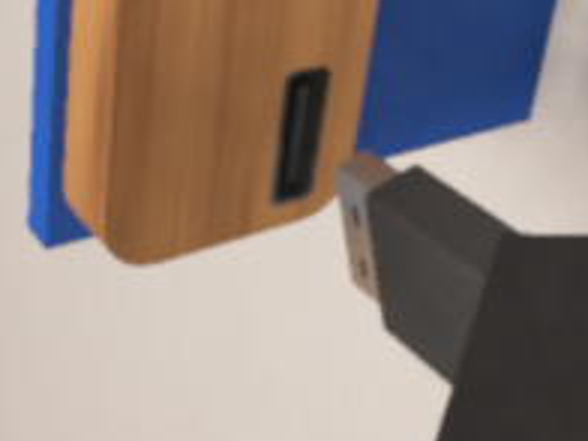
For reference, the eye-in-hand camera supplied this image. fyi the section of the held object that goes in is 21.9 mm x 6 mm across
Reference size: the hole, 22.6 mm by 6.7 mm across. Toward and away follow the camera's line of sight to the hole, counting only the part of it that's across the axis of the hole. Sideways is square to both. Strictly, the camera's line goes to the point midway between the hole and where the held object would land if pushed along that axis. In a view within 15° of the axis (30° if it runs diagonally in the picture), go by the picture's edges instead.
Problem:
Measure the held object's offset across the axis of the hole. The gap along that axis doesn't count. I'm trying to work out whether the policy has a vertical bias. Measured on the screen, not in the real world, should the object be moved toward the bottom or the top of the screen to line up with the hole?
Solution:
Top
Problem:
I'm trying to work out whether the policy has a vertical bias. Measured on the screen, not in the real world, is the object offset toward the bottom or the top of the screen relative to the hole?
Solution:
Bottom
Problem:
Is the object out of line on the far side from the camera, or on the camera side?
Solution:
On the camera side, 5.1 mm.
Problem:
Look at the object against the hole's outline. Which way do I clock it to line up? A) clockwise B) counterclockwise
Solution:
A
